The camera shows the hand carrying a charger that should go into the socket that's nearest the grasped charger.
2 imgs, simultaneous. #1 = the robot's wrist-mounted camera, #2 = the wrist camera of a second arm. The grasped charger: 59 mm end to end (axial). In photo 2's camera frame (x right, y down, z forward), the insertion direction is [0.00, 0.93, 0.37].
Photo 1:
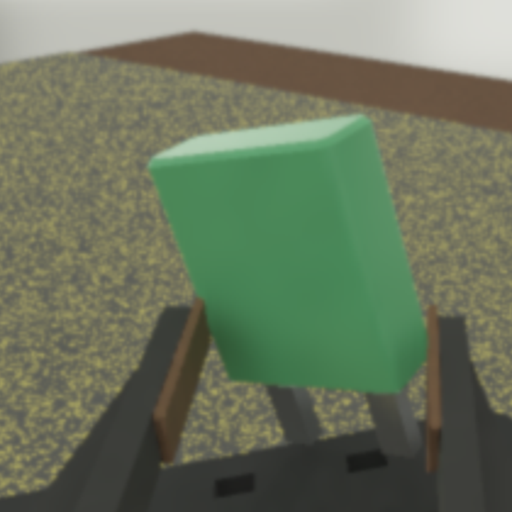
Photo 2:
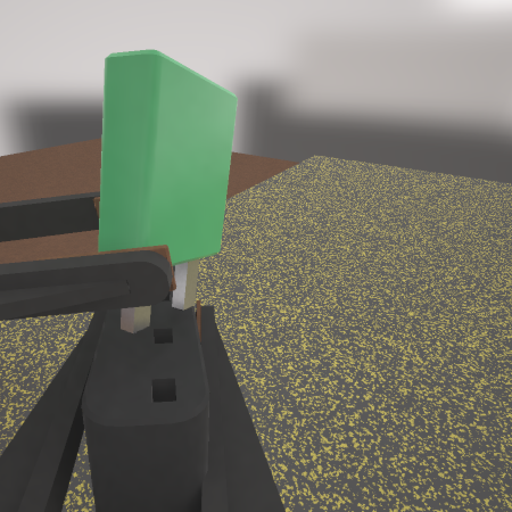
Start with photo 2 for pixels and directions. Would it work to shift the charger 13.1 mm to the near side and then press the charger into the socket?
Not yet. Swing the charger's tail end 6° left and 7° to the near side, pivoting on its tip. Roll it 36° counterclockwise, as seen from its tail end. Then make that move, and slide it straight in.
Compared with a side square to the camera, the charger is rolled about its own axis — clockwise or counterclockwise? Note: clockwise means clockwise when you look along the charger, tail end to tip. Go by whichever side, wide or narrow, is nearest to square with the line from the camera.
clockwise
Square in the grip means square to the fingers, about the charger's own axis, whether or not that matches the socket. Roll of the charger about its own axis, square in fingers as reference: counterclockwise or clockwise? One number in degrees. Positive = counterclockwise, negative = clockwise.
-28
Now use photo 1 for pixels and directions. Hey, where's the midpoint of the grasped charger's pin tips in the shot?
(352, 444)
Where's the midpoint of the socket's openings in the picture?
(424, 449)
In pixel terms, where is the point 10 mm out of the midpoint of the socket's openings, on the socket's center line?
(419, 407)
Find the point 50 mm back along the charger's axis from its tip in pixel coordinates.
(271, 192)
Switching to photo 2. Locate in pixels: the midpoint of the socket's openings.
(163, 359)
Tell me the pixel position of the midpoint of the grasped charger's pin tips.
(161, 317)
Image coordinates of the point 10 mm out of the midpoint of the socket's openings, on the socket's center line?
(162, 323)
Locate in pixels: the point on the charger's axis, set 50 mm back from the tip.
(177, 119)
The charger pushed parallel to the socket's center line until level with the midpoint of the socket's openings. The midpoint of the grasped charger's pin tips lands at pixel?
(161, 331)
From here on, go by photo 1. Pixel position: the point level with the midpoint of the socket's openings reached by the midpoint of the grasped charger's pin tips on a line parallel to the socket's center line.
(355, 463)
